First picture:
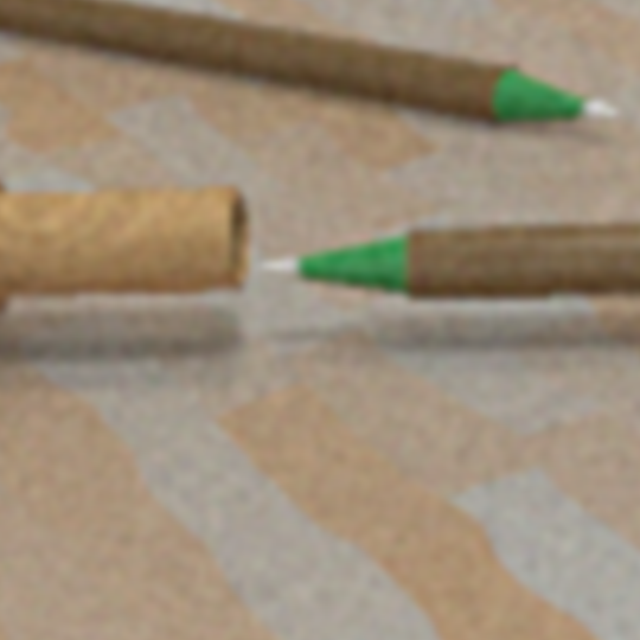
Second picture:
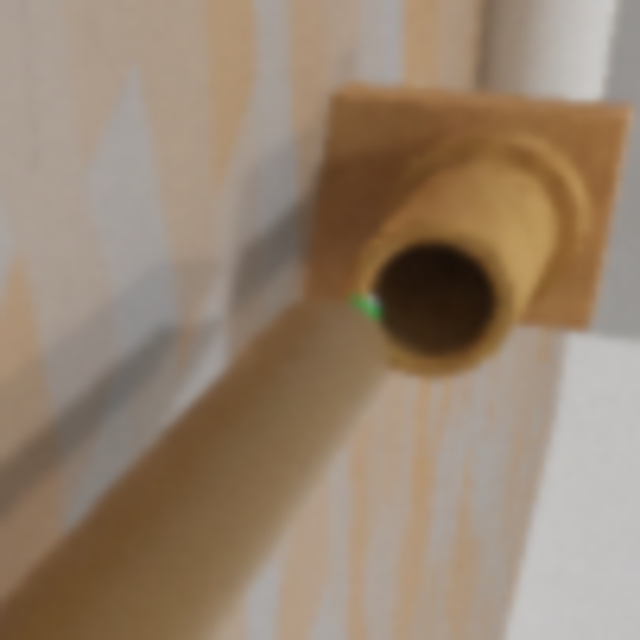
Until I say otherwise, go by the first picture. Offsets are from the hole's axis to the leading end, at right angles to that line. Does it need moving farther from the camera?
No.
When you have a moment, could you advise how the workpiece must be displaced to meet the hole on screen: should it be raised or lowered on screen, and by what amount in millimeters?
Raised, 4 mm
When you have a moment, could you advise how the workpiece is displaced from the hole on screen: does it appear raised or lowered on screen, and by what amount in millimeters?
Lowered, 4 mm
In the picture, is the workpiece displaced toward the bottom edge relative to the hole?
Yes
